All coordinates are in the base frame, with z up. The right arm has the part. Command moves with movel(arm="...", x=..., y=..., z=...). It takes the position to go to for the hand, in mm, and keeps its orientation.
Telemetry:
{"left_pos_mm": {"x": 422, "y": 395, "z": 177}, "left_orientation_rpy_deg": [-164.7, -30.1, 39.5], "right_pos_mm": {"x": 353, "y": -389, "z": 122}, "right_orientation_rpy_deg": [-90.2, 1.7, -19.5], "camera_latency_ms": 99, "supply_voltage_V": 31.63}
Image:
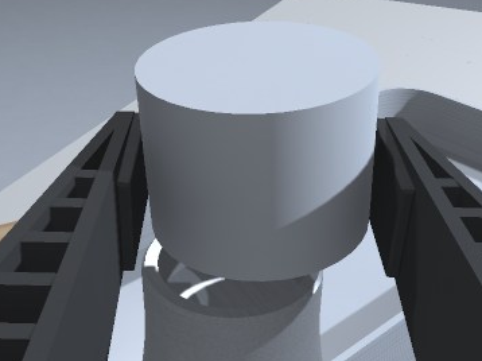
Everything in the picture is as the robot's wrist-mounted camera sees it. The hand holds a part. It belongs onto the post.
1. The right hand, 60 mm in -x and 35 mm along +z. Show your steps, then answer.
Now at {"x": 353, "y": -389, "z": 122}
Move by {"x": -60, "y": 0, "z": 35}
x: 353 - 60 = 293
y: -389 + 0 = -389
z: 122 + 35 = 157
Final answer: movel(arm="right", x=293, y=-389, z=157)
